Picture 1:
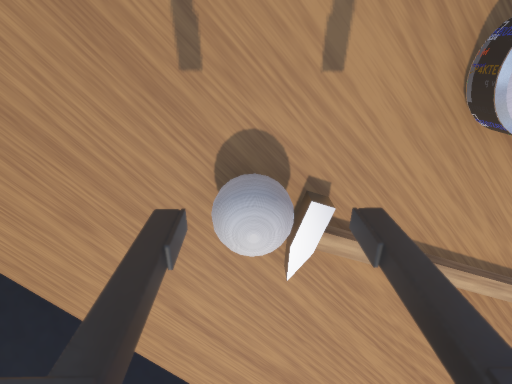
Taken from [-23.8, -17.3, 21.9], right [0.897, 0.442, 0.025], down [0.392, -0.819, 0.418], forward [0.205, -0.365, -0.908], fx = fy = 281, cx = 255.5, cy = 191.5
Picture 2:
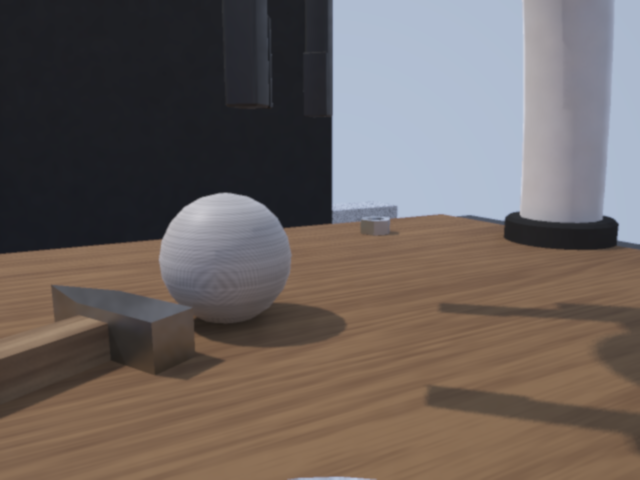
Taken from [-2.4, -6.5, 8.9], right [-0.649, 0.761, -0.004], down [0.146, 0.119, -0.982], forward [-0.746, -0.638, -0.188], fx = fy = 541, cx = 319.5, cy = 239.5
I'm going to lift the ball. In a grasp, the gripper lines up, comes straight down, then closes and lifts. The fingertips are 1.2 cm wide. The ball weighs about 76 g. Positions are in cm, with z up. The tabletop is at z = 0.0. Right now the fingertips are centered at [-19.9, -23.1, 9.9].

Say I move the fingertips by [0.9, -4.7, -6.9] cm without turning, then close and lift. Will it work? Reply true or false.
true

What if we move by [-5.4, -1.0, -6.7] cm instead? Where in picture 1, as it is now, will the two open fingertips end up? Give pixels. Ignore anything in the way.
[126, 150] and [245, 150]

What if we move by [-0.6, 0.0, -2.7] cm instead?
[186, 190] and [326, 190]
